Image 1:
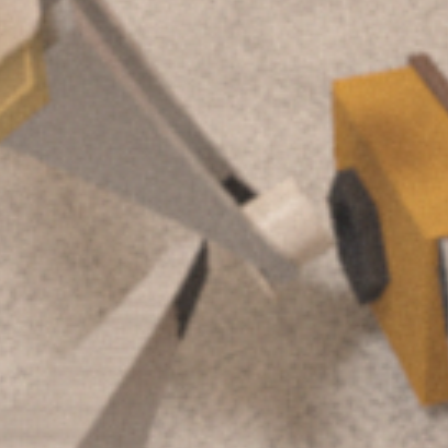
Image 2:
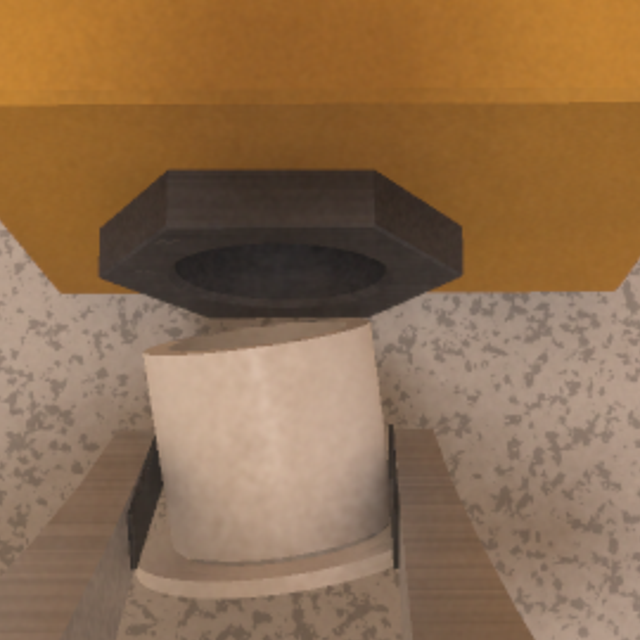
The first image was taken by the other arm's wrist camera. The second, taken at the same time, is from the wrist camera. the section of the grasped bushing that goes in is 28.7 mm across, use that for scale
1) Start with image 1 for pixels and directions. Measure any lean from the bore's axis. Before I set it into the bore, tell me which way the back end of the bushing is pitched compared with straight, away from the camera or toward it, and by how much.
Away from the camera by 8°
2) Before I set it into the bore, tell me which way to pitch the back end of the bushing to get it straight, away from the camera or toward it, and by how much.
Toward the camera by 8°
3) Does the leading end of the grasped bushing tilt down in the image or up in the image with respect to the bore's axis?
Up
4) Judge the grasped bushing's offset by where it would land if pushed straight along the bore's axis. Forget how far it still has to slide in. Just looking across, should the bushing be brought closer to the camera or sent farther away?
farther away
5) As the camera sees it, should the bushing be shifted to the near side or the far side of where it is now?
the far side
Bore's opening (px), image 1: (347, 239)
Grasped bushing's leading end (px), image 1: (312, 212)
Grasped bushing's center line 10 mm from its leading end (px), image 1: (287, 227)
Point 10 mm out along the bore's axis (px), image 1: (320, 245)
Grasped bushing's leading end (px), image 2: (257, 335)
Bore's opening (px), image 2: (280, 278)
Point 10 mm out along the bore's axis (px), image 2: (280, 348)
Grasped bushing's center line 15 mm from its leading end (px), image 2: (273, 451)
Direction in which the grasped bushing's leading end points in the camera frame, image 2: [-0.13, -0.98, -0.14]
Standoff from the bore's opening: 11.8 mm
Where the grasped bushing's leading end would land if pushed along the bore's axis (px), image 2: (258, 245)
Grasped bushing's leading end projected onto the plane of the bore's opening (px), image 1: (344, 205)
